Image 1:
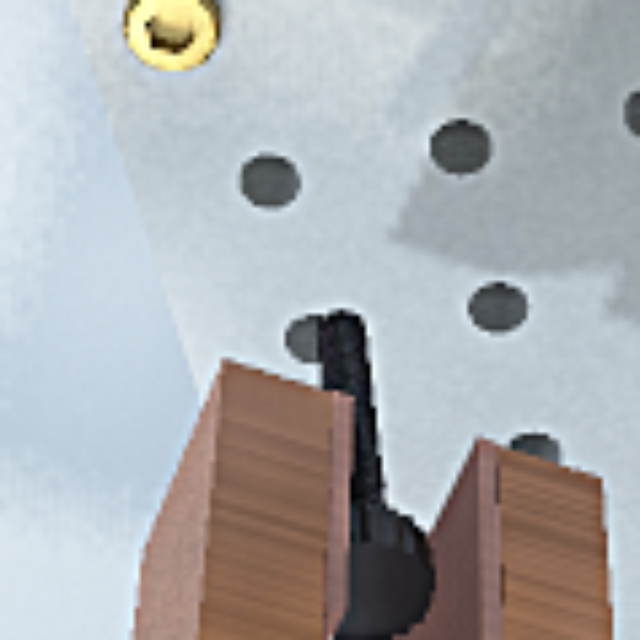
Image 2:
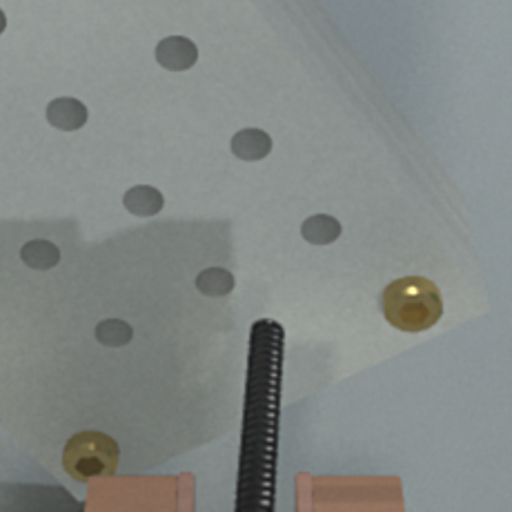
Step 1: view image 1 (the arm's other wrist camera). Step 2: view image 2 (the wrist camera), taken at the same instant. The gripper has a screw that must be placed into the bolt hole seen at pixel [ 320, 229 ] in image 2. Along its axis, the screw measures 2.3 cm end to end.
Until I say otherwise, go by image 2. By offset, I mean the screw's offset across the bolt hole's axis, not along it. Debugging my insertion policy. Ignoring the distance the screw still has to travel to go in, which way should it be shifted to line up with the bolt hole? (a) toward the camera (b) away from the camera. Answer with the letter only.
b

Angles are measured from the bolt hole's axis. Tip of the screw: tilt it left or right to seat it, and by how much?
Left by 5°

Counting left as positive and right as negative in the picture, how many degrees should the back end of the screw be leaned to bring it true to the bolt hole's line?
-5°

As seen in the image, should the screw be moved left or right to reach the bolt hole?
Right

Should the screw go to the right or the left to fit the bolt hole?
It should go to the right.
